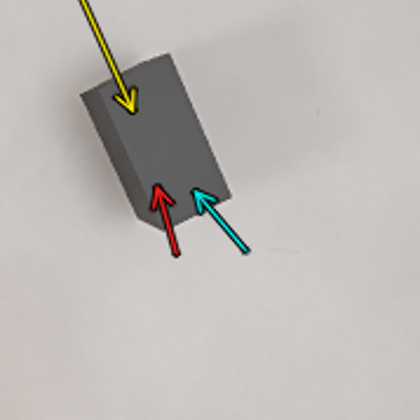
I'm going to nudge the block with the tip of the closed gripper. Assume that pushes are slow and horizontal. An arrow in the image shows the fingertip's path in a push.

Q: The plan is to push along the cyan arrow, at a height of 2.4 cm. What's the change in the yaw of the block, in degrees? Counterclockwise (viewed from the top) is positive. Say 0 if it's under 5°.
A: 0
